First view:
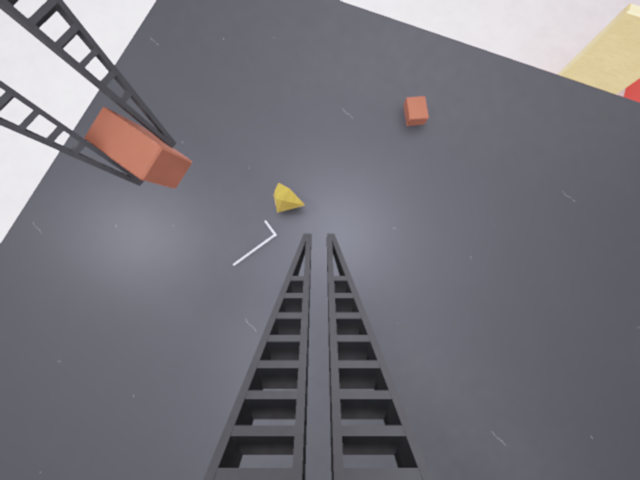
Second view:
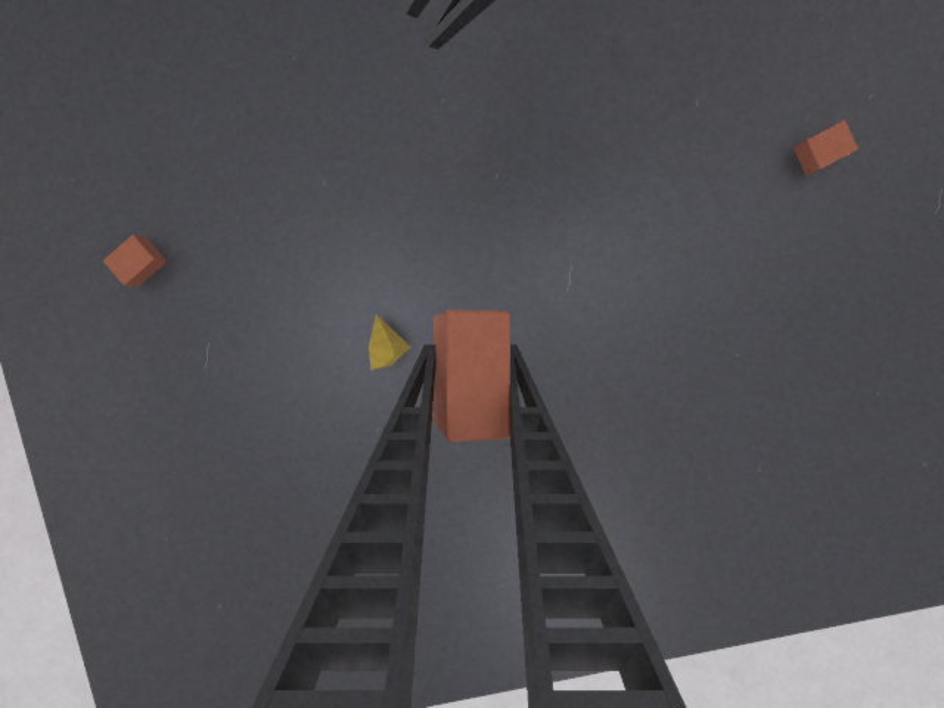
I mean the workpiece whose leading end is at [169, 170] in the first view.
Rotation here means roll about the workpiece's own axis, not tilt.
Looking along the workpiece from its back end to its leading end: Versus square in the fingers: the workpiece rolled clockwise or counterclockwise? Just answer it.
clockwise
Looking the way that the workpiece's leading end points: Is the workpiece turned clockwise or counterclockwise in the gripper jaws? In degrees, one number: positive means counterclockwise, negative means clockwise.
-13
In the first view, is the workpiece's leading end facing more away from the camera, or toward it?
toward
